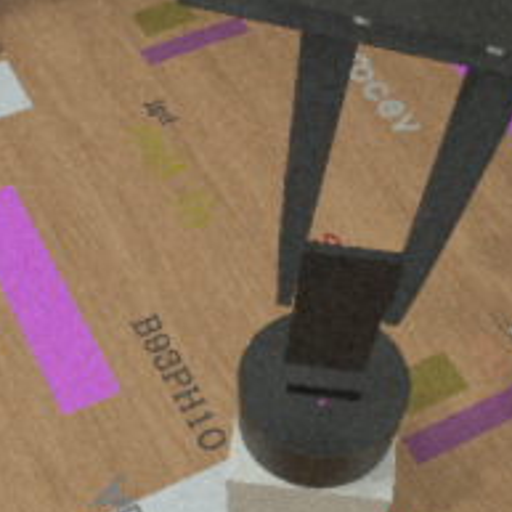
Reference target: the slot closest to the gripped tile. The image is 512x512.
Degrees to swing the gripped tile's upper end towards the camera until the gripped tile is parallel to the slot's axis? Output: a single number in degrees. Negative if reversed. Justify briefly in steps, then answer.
If it were straight, the gripped tile would be seen about 34° from end-on
It's seen about 39° from end-on
Its upper end leans 39 - 34 = 5° further from the camera, so its bottom points nearer to the camera
Answer: 5

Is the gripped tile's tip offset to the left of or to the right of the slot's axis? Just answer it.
left

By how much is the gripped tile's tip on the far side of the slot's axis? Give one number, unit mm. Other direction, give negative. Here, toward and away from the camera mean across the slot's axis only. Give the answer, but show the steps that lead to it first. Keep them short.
Bottom at (324, 364), slot at (323, 392)
Gap along the axis ≈ 28.9 mm
Pushed straight in, it lands at (316, 403)
Its miss has a component of 11.9 px nearer to the camera
Scale that way ≈ 2.09 px/mm
Offset = 11.9 / 2.09 = 5.7 mm
Answer: -5.7

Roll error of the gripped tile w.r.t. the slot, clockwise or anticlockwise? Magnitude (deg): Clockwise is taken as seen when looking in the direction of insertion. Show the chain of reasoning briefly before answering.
Across its bottom, its midline runs from (283, 359) to (364, 368)
Matched to the slot, that would run from (284, 358) to (364, 369)
So it's rolled about 2° anticlockwise
Answer: 2° anticlockwise
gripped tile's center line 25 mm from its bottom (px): (335, 319)
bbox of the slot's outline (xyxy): [285, 383, 360, 401]
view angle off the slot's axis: 32°
